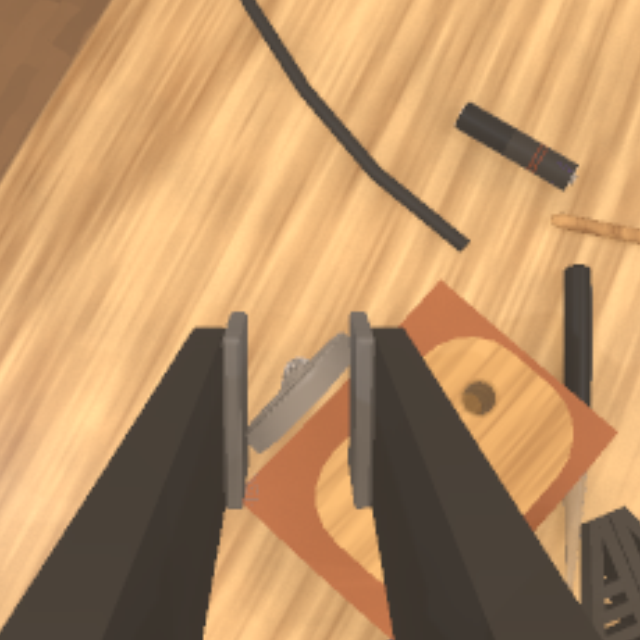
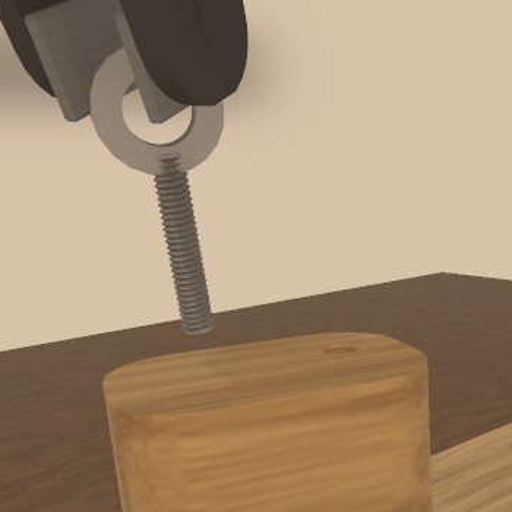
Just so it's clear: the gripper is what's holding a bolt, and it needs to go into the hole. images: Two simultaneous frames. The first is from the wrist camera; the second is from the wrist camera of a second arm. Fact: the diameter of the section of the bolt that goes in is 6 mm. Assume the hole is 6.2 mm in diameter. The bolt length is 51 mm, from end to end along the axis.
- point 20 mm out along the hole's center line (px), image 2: [333, 229]
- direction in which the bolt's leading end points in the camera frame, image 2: [0.04, 0.90, 0.44]
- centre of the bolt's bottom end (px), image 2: [198, 328]
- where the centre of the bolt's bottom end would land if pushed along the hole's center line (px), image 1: [300, 373]
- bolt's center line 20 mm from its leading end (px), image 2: [179, 227]
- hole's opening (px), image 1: [479, 397]
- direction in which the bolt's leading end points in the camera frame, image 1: [0.02, 0.23, 0.97]
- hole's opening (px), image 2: [341, 348]
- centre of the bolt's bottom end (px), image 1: [299, 372]
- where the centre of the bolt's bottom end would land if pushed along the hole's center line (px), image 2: [199, 332]
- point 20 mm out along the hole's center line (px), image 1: [493, 387]
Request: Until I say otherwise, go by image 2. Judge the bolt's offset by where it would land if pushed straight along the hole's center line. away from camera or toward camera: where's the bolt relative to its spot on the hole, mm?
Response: away from camera, 23 mm
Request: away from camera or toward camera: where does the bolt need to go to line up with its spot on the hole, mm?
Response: toward camera, 23 mm
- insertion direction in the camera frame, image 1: [0.09, 0.40, 0.91]
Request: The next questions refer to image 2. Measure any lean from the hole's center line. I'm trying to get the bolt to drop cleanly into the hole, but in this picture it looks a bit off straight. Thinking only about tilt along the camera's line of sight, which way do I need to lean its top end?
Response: Away from the camera
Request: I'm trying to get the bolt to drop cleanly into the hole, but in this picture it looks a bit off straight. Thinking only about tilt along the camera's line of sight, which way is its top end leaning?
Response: Toward the camera
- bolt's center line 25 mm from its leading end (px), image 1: [300, 383]
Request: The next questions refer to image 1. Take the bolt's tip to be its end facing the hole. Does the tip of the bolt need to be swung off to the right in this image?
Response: Yes.
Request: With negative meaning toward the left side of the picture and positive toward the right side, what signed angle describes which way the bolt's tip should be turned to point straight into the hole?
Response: +4°
